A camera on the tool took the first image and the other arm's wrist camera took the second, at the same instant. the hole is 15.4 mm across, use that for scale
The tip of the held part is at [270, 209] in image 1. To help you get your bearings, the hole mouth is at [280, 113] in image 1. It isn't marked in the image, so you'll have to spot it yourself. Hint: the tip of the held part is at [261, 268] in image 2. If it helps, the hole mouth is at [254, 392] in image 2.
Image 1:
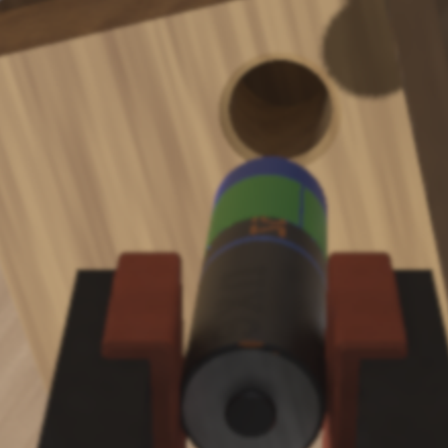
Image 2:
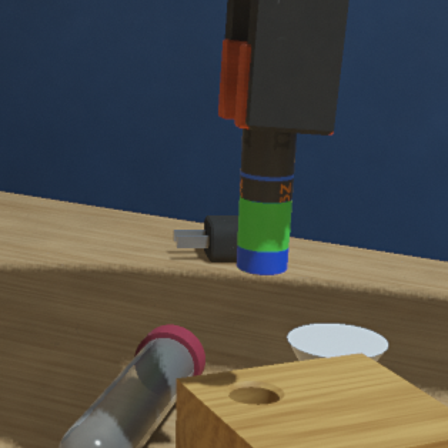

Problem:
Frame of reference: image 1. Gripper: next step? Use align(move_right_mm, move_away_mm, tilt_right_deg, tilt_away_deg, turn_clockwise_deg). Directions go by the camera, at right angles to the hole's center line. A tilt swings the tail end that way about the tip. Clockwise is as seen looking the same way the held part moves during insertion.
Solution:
align(0.0, -0.1, 0, 0, 0)
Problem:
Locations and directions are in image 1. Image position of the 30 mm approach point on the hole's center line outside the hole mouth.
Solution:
[272, 188]
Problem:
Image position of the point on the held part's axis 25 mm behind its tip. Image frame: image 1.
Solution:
[262, 296]
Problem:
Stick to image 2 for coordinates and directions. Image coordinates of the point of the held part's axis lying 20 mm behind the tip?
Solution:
[266, 194]
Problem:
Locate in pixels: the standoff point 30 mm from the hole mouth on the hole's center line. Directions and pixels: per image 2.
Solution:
[260, 294]
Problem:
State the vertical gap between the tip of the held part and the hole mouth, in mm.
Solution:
37.2
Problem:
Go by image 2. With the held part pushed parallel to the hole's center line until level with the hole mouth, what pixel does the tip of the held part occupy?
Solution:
[254, 392]
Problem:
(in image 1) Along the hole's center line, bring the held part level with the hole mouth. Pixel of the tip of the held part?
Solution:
[279, 113]
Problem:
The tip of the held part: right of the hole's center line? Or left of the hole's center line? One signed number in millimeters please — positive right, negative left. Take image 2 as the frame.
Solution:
0.1
